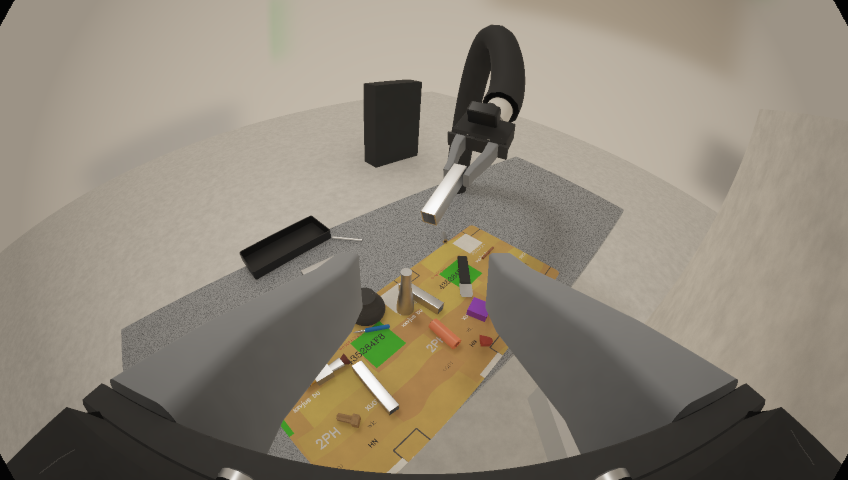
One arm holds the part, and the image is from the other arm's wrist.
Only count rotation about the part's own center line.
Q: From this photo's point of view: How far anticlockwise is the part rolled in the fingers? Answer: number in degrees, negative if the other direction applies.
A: +5

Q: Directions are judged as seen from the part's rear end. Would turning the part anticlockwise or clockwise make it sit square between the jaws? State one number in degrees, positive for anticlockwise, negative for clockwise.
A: +5

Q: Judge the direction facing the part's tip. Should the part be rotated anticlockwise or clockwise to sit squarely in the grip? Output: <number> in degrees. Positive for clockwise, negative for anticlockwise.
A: +5

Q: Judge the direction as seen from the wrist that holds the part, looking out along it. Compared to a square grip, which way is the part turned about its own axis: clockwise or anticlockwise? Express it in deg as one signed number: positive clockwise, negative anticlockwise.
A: +5
